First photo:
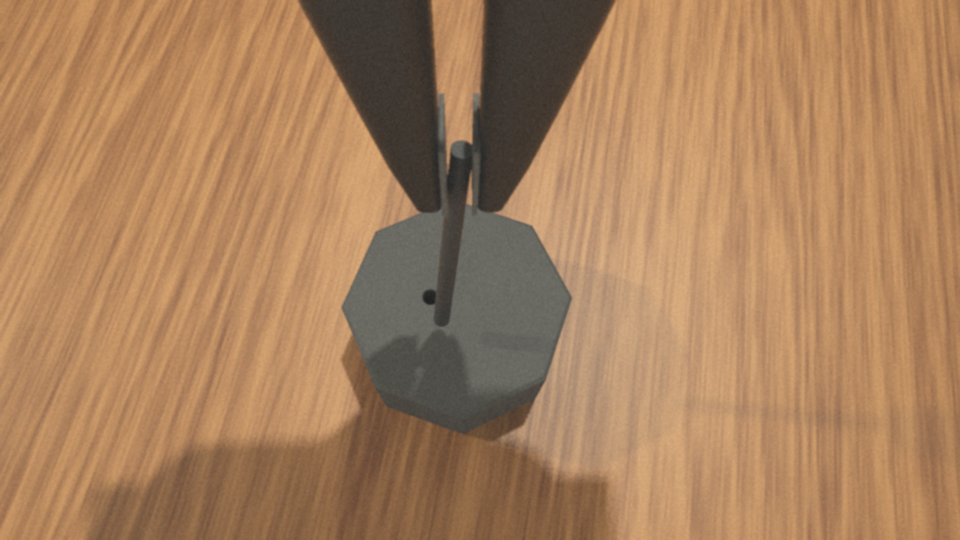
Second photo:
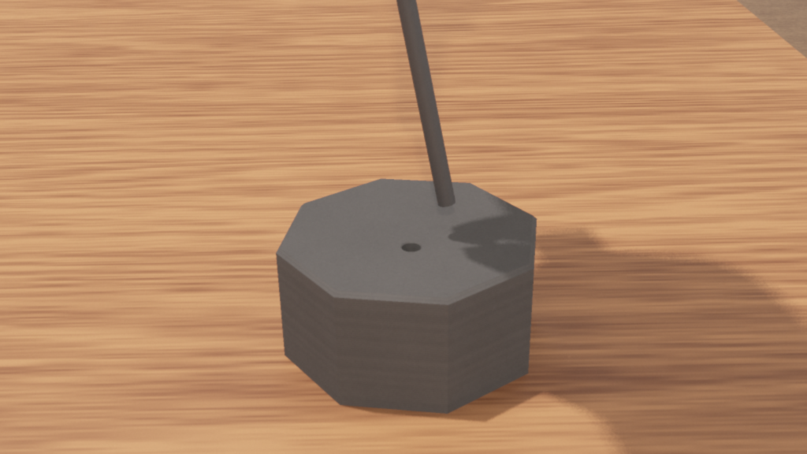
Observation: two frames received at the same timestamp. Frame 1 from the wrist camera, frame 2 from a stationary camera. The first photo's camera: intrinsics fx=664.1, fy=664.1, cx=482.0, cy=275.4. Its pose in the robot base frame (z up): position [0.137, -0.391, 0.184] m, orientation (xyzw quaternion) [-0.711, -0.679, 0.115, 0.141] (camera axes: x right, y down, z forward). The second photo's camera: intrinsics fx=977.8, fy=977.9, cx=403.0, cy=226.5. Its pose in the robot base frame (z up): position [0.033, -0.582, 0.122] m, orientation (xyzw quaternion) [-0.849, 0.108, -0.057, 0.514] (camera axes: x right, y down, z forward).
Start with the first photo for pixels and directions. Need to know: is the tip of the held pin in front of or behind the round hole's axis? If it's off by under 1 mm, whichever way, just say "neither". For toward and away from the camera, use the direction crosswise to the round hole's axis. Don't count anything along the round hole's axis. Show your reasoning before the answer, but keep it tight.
The first photo: tip at (441, 319), round hole at (430, 297)
The second photo: tip at (446, 203), round hole at (411, 246)
Let g be the gap along the axis, d the offset away from the first photo's camera, and s the offset to the right in the first photo
s ≈ 2.1 mm
In the first photo it looks -6.0 mm out along the axis: 0.33 g + 0.94 d - 0.02 s = -6.0
In the second photo it looks 9.6 mm out along the axis: 0.88 g - 0.16 d + 0.46 s = 9.6
Solving: g = 8.1 mm, d = -9.2 mm
Answer: In front
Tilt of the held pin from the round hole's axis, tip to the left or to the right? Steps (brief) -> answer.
Tip at (441, 319)
50 mm back along its center line: (456, 197)
If it were straight, that would be at (433, 237)
The difference has a component of 28.2 px to the right
At about 5.48 px/mm, that's 28.2 / 5.48 = 5.1 mm
Its top leans asin(5.1 / 50) = 6° that way, so its tip points to the left
Answer: Left
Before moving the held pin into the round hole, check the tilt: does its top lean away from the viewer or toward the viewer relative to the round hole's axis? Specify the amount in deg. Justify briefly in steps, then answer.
If it were straight, the held pin would be seen about 17° from end-on
It's seen about 27° from end-on
Its top leans 27 - 17 = 10° away from the viewer, so its tip points toward the viewer
Answer: 10 degrees away
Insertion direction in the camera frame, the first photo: [-0.03, 0.36, 0.93]
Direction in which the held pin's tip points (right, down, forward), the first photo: [-0.11, 0.51, 0.85]
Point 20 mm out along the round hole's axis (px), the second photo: (410, 164)
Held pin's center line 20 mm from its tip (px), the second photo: (430, 119)
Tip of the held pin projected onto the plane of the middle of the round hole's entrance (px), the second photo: (446, 235)
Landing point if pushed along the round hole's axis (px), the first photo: (442, 329)
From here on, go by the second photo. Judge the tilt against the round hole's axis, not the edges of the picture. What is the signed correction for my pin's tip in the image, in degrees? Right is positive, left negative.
-11°
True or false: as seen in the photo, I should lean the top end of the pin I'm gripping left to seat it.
False
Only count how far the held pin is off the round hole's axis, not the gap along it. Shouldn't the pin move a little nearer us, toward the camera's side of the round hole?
Yes
